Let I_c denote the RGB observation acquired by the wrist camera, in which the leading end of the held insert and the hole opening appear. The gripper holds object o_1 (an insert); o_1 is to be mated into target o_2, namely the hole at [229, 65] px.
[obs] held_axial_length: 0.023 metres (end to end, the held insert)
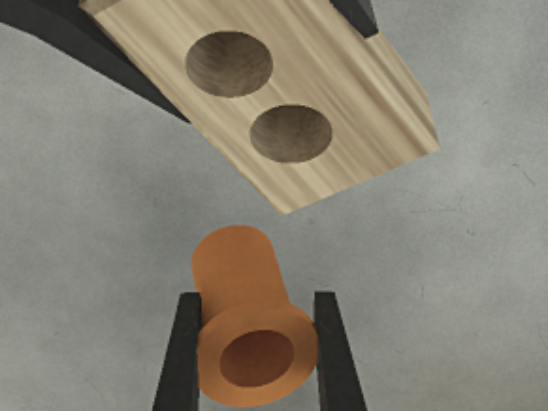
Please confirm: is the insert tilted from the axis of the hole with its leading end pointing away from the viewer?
yes

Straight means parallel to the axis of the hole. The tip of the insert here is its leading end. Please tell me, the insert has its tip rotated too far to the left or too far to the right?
Too far to the left.

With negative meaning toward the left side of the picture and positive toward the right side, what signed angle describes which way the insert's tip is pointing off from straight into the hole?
-11°

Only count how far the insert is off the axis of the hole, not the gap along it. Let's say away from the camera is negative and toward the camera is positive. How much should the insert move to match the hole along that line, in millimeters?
+23.7 mm

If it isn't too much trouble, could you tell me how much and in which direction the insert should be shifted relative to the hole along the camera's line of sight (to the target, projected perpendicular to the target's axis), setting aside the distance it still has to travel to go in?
23.7 mm toward the camera

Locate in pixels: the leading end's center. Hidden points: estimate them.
[232, 258]

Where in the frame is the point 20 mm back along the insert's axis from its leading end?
[253, 342]

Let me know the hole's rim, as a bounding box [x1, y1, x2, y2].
[185, 30, 273, 97]

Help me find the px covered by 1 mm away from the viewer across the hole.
3.7

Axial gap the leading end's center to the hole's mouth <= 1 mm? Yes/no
no

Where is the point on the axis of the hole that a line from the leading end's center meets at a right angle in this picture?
[224, 173]

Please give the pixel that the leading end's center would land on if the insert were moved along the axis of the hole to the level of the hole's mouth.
[235, 147]

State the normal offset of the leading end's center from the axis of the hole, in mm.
23.8 mm
